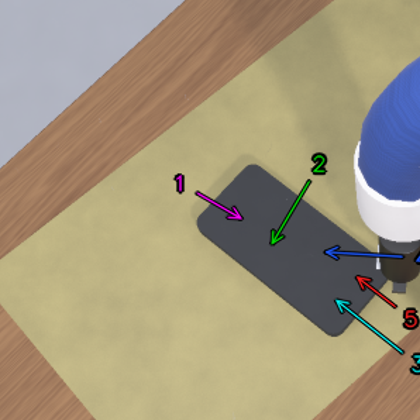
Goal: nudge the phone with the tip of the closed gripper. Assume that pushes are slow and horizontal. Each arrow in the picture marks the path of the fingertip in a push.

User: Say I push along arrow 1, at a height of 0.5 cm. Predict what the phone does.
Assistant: It slides along with almost no turn.

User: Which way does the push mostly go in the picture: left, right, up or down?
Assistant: right

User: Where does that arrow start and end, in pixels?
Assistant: From (197, 193) to (240, 218)
